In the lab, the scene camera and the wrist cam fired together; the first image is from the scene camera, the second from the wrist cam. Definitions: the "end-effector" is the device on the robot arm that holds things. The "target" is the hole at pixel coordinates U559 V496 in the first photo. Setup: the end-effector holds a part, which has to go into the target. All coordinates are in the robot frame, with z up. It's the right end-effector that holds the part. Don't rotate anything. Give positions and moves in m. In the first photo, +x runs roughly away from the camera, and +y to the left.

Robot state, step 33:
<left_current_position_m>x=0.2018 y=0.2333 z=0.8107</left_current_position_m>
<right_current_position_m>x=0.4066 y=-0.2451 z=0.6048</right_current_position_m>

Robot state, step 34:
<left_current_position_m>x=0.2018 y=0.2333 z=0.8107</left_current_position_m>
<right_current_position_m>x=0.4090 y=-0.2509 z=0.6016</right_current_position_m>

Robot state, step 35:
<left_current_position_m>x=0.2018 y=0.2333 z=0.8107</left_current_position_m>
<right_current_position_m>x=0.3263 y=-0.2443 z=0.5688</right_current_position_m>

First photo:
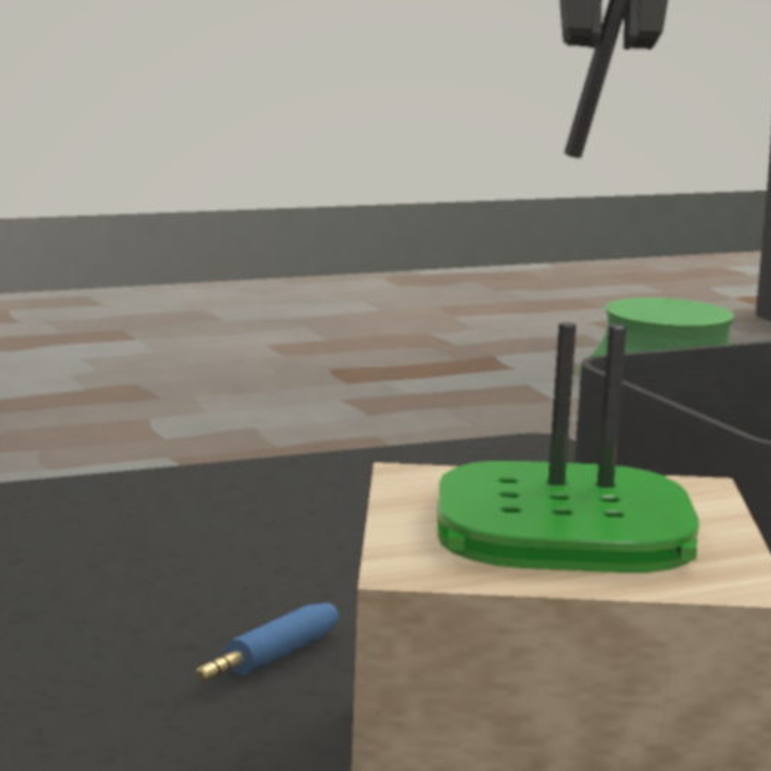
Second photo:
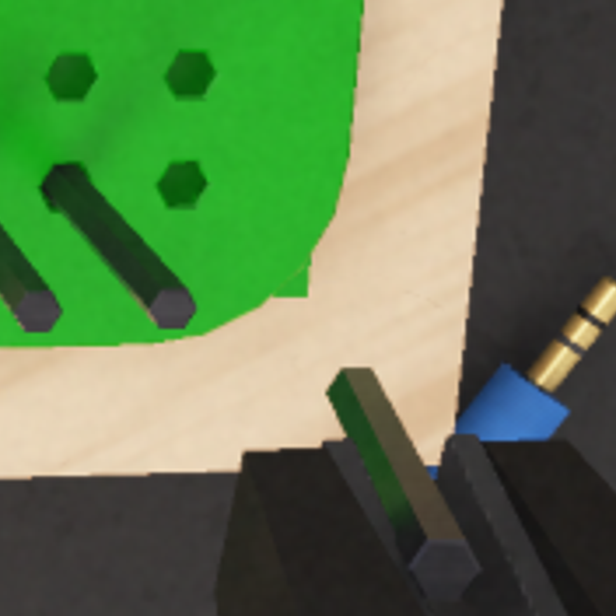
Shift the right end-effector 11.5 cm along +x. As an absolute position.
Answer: x=0.4413 y=-0.2443 z=0.5688
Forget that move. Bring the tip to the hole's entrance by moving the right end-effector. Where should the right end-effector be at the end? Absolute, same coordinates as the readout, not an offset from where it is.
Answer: x=0.3224 y=-0.2460 z=0.5012
